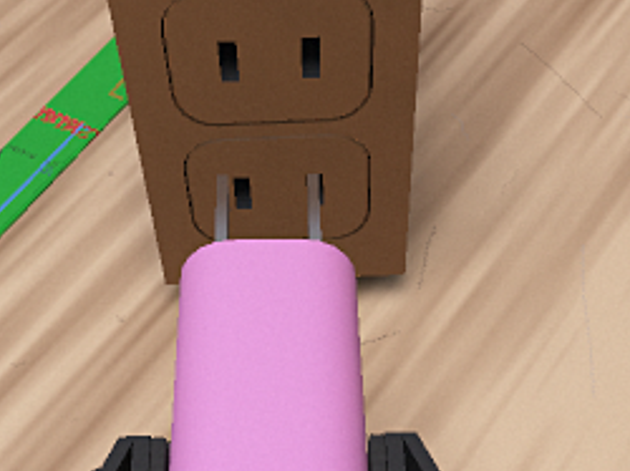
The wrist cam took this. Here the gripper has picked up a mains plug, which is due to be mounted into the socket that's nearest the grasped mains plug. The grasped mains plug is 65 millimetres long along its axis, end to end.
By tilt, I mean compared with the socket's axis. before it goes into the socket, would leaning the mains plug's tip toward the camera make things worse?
no

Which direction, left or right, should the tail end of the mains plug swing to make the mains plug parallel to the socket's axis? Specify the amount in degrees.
0°

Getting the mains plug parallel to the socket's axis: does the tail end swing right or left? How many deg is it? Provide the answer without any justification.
0°

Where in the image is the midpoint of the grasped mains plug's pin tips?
[268, 189]

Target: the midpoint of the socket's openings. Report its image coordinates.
[269, 60]

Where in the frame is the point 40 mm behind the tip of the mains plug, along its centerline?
[268, 408]

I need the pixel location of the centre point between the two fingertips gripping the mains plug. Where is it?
[268, 452]

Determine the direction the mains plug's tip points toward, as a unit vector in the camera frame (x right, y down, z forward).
[-0.01, -0.81, 0.59]

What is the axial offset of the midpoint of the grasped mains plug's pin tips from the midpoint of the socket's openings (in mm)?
26.7 mm

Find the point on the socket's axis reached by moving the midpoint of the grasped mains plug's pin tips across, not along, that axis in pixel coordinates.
[271, 185]

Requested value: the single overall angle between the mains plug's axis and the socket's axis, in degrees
4°
